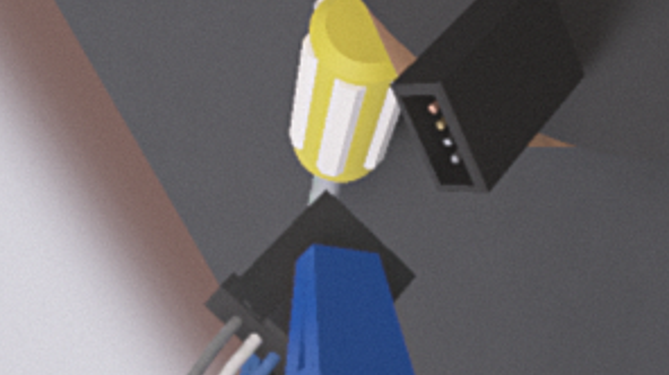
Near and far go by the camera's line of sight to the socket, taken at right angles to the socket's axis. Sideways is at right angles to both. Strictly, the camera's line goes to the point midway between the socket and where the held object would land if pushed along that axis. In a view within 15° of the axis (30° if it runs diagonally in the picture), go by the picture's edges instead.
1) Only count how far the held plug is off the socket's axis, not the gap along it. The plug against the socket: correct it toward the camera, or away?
away
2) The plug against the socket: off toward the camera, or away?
toward the camera
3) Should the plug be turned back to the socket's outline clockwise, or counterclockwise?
clockwise
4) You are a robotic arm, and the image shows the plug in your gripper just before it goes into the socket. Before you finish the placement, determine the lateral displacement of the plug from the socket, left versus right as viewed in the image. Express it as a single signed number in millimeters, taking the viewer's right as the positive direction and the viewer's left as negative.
+1.2 mm
